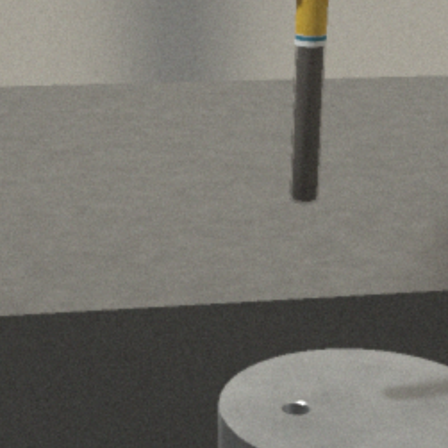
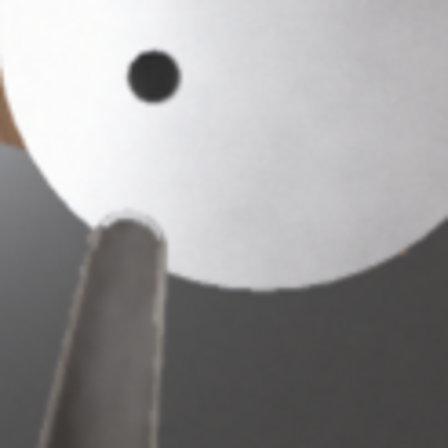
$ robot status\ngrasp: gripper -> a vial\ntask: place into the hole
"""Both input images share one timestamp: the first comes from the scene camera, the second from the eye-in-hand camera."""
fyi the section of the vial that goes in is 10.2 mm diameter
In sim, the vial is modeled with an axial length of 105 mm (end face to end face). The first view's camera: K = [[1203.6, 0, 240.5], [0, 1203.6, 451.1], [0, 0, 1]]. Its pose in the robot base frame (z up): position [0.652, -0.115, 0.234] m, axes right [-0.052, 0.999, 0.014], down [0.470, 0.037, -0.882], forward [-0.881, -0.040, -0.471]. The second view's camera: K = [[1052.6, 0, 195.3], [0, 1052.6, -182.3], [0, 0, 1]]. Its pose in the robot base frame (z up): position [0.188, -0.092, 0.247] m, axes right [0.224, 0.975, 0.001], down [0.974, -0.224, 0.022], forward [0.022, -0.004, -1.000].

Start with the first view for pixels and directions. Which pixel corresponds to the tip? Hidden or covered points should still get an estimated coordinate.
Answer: (304, 200)
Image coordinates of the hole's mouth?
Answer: (296, 407)
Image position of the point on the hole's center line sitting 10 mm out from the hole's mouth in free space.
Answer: (297, 383)
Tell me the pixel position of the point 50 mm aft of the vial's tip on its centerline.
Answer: (310, 50)
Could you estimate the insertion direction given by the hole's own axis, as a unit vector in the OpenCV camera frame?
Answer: [-0.01, 0.88, 0.47]
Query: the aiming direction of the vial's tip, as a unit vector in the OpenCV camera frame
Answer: [-0.02, 0.88, 0.47]
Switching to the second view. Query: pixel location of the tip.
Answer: (128, 246)
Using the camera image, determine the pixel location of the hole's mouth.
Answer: (153, 77)
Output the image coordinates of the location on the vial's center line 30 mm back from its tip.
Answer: (108, 376)
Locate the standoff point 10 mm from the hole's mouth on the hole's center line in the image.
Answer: (151, 90)
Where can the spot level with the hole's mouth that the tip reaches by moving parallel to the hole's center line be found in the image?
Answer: (153, 77)
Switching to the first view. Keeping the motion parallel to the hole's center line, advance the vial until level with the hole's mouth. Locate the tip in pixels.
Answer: (295, 407)
